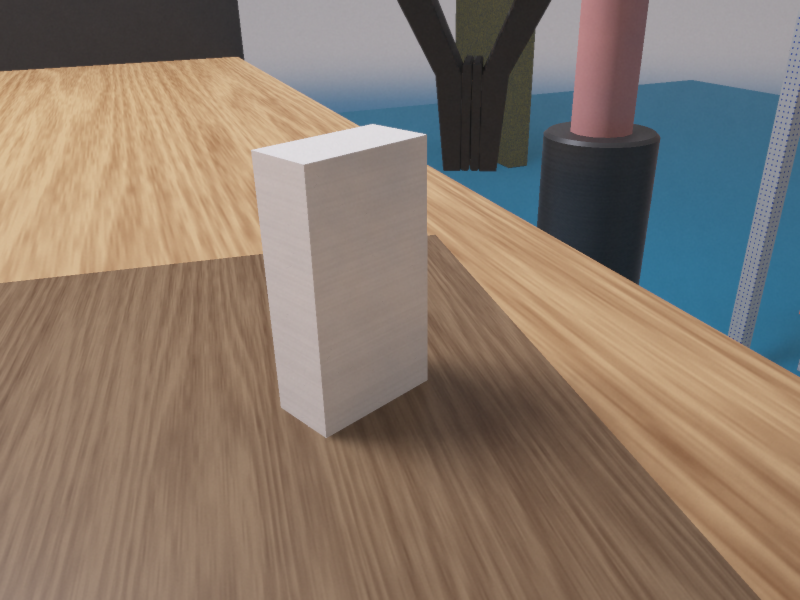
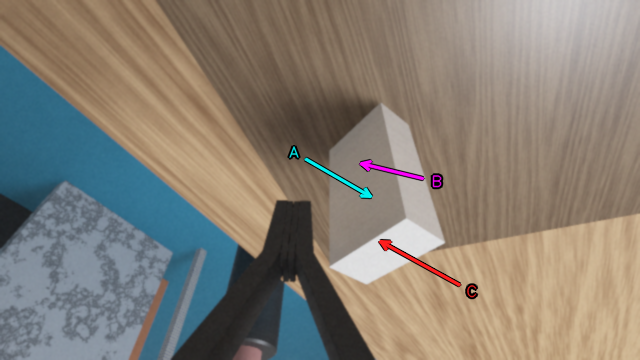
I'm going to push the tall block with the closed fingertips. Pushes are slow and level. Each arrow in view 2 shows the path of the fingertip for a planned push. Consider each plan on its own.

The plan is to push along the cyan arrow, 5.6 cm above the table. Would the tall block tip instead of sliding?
Yes

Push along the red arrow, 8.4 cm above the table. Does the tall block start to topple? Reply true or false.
true
